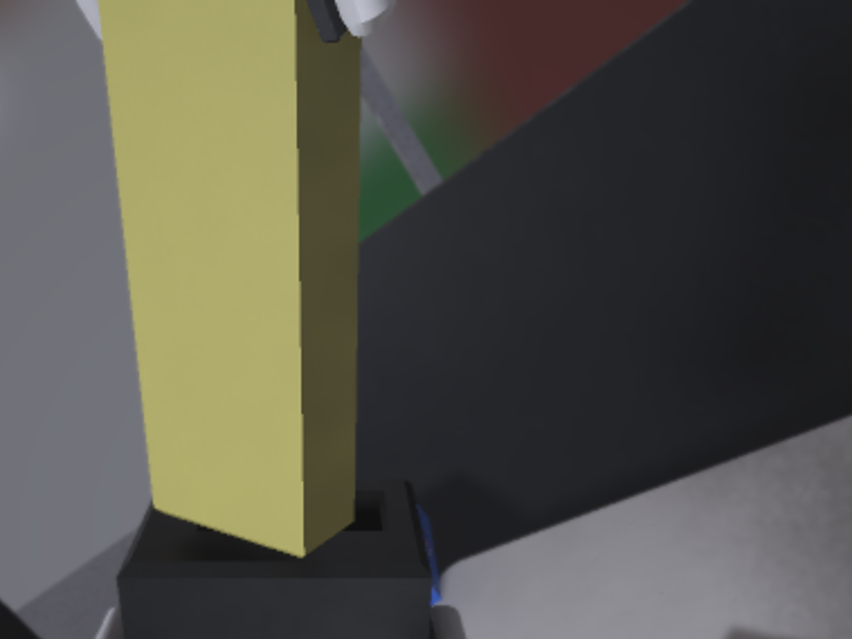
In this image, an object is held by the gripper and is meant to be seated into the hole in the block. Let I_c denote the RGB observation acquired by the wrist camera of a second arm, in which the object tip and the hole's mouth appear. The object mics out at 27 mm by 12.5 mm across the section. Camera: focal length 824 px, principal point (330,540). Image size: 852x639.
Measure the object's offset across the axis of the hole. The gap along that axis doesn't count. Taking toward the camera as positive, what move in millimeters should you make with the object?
-10.8 mm

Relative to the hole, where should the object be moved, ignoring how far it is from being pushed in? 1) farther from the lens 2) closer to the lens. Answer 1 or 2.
1

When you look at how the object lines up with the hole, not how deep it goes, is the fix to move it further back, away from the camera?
Yes

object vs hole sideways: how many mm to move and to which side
6.5 mm, right

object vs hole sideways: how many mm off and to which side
6.5 mm, left

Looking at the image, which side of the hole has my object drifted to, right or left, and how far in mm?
Left, 6.5 mm

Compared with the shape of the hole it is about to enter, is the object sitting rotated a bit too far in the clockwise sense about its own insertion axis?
Yes

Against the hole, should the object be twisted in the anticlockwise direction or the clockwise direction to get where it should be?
anticlockwise

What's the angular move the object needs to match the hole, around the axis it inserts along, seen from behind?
33.3 degrees counterclockwise
